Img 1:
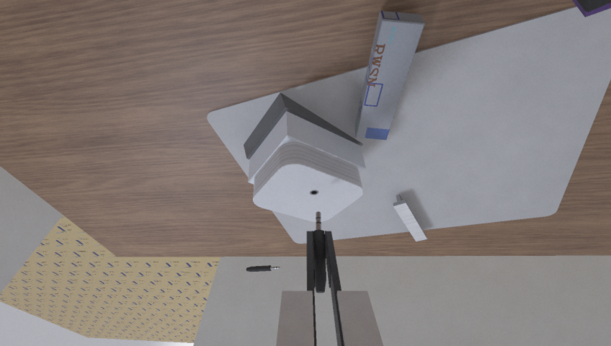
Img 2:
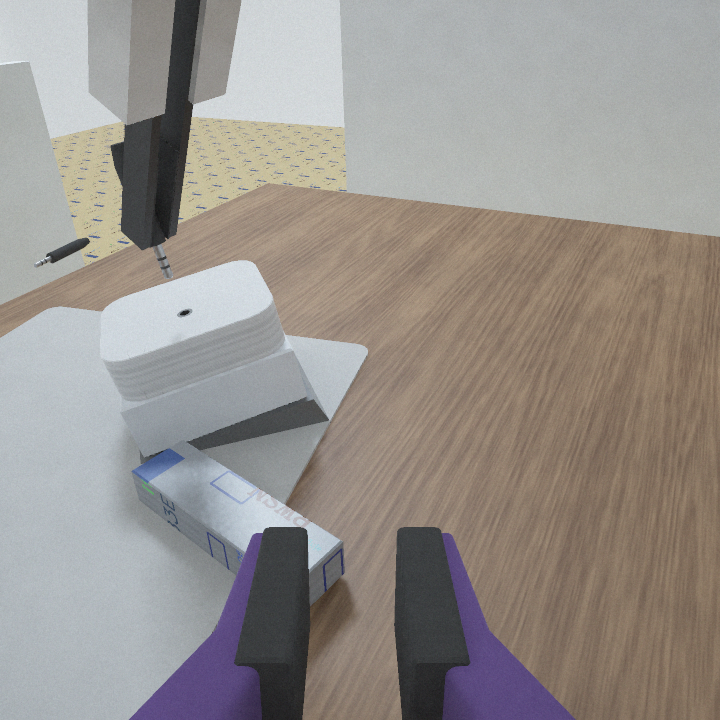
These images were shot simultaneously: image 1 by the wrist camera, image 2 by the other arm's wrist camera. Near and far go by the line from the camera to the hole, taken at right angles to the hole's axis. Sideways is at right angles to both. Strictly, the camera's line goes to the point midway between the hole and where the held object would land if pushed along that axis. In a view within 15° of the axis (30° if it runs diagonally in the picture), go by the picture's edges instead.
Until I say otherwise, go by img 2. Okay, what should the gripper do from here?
Tilt the held component's tail end 6 degrees toward the viewer, pivoting on its tip. Shift the held component 2.0 mm away from the viewer. Then push it straight in.
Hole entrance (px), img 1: (314, 192)
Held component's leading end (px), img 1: (318, 212)
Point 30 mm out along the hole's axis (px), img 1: (317, 231)
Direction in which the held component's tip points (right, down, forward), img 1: [0.00, -0.83, 0.55]
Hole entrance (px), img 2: (184, 313)
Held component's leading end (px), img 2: (169, 277)
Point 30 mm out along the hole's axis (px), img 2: (157, 244)
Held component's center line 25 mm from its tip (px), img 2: (144, 214)
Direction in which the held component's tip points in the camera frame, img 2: [0.22, 0.86, 0.46]
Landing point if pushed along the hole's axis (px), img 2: (184, 315)
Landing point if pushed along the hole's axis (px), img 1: (316, 191)
